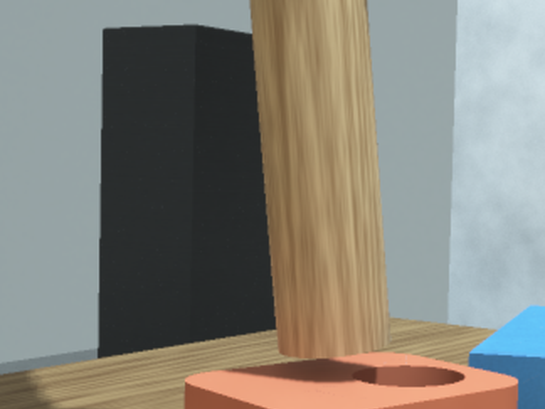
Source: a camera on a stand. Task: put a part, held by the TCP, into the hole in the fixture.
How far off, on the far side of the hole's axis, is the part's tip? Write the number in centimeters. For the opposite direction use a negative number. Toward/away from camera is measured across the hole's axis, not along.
0.21
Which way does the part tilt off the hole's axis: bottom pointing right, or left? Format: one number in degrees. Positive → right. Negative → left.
6
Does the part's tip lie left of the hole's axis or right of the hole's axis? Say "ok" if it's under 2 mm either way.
left
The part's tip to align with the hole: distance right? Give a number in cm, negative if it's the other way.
1.45
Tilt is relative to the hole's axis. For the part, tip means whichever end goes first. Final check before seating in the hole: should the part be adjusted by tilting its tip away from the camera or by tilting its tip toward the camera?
It should be adjusted by tilting its tip 3° toward the camera.
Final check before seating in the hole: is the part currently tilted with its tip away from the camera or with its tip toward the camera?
It is tilted with its tip 3° away from the camera.
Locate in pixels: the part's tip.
[335, 344]
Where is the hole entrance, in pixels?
[408, 375]
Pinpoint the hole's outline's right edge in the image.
[465, 376]
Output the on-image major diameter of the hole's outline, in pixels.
113 px
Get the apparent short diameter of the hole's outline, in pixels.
21 px
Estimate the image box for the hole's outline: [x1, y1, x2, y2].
[351, 365, 465, 387]
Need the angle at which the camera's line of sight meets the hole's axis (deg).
79°
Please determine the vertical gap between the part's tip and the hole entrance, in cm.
0.56 cm
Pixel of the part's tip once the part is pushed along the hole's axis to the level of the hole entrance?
[334, 373]
